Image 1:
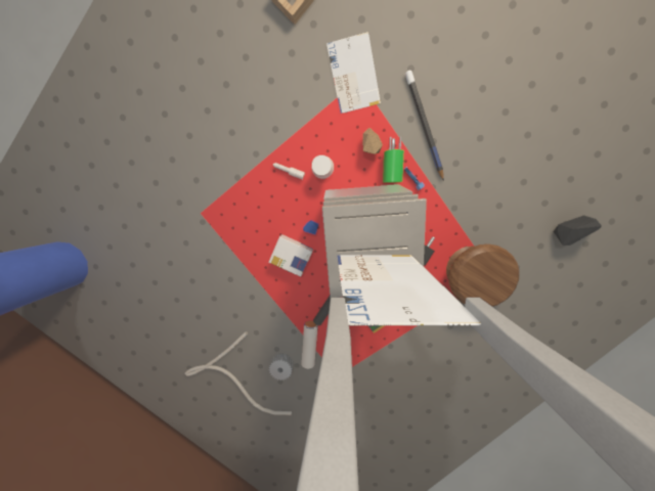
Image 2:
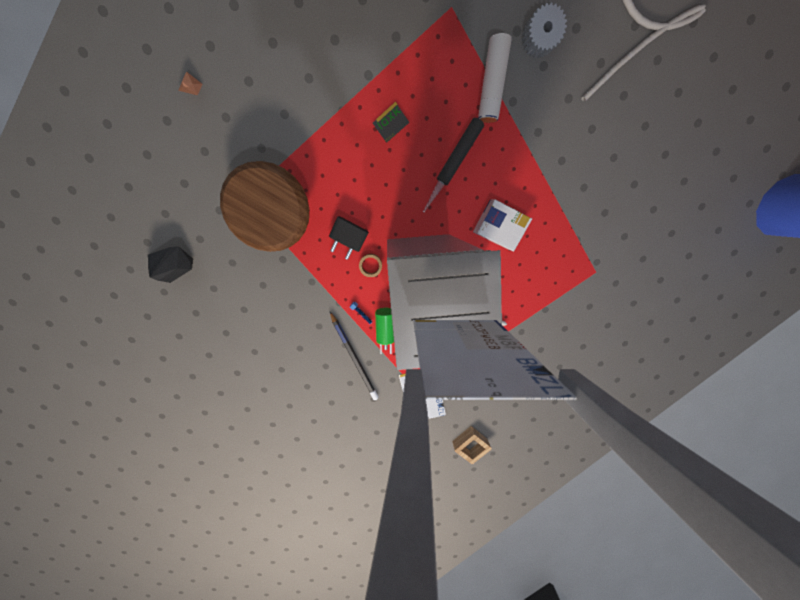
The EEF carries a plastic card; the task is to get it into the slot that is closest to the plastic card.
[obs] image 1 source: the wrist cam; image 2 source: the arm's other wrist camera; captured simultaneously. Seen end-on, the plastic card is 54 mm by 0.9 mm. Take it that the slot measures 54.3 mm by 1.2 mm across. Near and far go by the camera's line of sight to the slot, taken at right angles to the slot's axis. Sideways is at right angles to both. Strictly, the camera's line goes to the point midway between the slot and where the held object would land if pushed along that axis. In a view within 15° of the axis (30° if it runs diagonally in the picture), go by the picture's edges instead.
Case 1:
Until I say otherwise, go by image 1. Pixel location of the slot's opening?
(371,249)
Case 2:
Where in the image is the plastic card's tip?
(373,255)
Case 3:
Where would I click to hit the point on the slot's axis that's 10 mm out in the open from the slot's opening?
(373,254)
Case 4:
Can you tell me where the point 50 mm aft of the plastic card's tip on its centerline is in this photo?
(391,285)
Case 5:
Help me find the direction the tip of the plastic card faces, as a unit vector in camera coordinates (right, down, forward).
[0.00, -0.25, 0.97]
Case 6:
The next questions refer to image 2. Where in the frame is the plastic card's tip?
(455,320)
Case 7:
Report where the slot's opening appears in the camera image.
(450,315)
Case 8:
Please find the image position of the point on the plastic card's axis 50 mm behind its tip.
(474,354)
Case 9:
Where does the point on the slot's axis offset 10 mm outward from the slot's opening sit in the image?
(453,319)
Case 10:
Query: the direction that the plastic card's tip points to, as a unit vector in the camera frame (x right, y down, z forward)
[0.00, -0.25, 0.97]
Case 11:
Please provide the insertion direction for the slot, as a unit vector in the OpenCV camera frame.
[-0.03, -0.18, 0.98]
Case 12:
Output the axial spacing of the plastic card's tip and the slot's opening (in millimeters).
12.5 mm
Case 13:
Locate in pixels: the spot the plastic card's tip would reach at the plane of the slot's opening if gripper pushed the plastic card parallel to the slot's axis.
(450,316)
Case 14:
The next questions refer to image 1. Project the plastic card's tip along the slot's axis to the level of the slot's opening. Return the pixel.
(371,249)
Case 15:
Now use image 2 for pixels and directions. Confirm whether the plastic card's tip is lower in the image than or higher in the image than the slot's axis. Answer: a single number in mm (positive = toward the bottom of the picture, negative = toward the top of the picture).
0.1
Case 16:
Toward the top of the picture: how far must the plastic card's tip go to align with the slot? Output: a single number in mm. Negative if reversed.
0.1
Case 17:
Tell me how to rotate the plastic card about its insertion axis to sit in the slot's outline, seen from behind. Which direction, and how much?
Counterclockwise, 5 degrees
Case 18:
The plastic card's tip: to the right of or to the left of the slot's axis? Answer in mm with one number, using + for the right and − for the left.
0.1
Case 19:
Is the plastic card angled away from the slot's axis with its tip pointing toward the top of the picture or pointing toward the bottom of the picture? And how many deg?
up, 4 degrees
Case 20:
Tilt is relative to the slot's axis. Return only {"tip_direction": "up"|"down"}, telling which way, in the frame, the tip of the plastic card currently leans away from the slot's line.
{"tip_direction": "up"}
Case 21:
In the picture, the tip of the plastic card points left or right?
right
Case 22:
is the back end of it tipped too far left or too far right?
left
